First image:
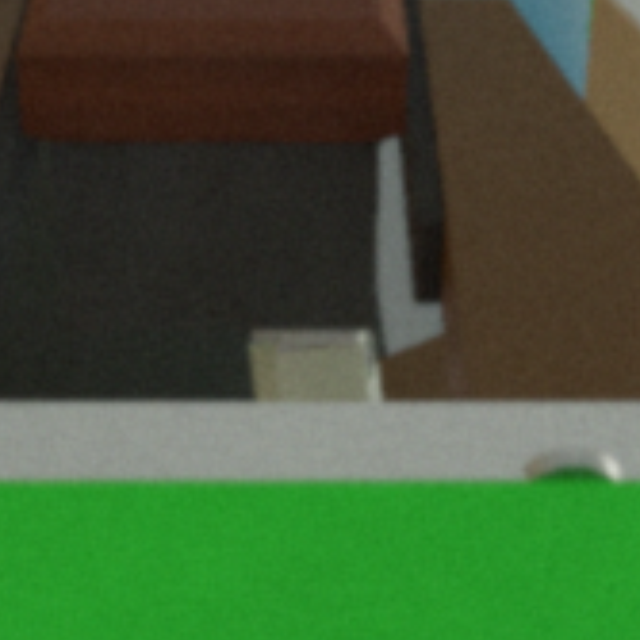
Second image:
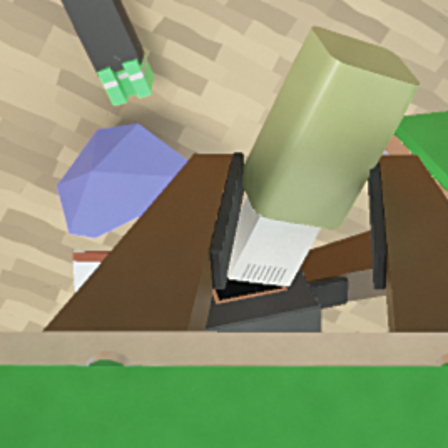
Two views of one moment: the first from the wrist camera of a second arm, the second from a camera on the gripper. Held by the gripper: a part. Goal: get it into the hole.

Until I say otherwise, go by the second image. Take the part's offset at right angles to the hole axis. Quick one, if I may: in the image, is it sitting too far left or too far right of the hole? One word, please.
right
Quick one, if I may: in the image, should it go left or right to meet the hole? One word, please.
left
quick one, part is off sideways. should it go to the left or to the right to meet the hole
to the left
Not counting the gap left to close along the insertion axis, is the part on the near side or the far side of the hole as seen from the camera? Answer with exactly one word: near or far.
near
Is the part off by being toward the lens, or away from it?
Toward the lens, 7.2 mm.
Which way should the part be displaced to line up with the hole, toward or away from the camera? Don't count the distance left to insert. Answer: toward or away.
away
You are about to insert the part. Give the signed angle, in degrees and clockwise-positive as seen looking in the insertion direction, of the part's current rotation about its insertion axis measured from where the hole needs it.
-3°
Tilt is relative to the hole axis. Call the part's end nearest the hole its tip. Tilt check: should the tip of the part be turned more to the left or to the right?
right
